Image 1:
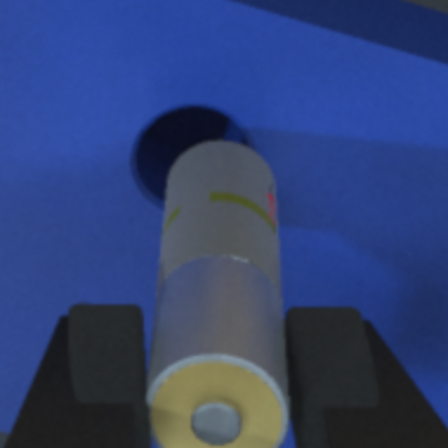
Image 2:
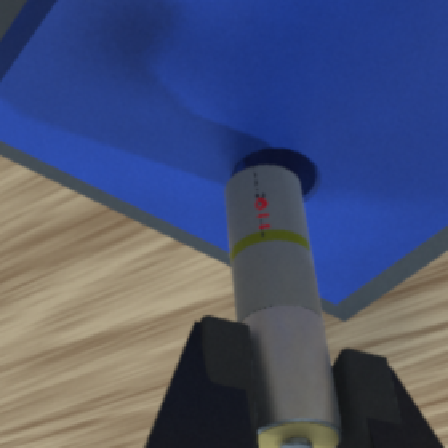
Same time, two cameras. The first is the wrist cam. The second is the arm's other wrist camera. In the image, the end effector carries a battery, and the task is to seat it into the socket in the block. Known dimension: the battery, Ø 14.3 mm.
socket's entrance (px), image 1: (193, 160)
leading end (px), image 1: (221, 188)
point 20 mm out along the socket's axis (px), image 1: (207, 235)
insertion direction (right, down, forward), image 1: [0.03, -0.36, 0.93]
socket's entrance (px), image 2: (275, 179)
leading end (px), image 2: (262, 189)
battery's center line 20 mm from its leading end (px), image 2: (273, 277)
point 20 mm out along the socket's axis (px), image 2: (276, 261)
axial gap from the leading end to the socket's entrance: 5 mm
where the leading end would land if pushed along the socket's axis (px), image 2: (262, 170)
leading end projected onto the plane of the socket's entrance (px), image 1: (217, 170)
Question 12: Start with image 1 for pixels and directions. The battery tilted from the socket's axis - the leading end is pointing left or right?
right
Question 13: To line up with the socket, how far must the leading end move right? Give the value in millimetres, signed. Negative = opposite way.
-3
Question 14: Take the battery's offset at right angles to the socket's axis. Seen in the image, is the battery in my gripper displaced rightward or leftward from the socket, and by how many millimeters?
Rightward, 3 mm
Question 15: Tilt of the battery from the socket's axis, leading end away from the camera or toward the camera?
away
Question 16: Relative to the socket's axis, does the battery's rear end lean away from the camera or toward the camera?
toward
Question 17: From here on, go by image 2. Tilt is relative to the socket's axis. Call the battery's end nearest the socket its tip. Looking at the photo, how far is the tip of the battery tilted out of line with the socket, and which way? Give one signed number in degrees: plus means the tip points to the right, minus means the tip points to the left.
-6°
